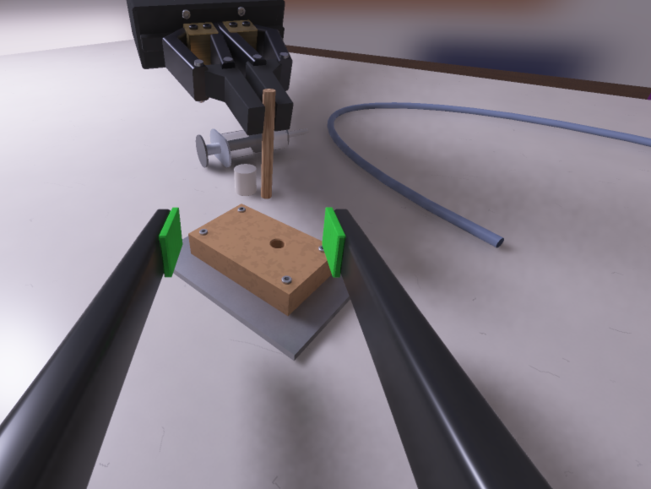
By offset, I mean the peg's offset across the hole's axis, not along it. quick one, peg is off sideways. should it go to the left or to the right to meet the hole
to the right
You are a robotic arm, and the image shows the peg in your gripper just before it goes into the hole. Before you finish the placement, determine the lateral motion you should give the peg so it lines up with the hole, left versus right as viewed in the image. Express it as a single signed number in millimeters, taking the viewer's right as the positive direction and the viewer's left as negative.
+6.1 mm
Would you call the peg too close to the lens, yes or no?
No
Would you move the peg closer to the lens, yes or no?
Yes
